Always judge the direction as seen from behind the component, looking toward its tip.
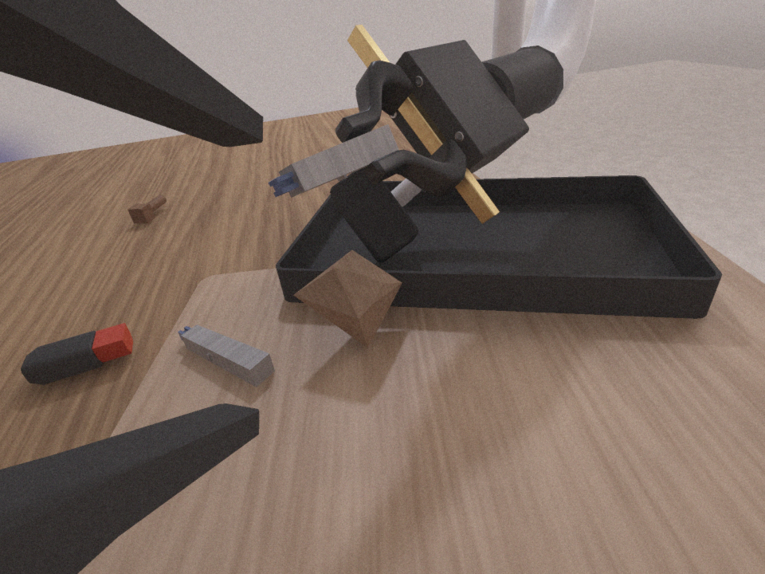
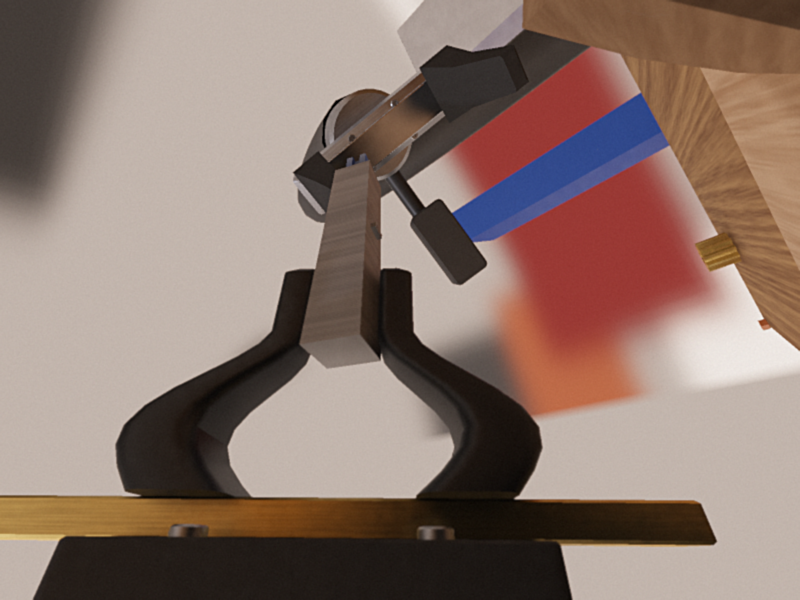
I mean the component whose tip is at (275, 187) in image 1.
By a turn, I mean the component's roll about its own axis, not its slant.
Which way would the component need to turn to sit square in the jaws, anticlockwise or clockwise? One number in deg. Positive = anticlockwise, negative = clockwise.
-17
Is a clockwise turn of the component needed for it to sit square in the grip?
yes
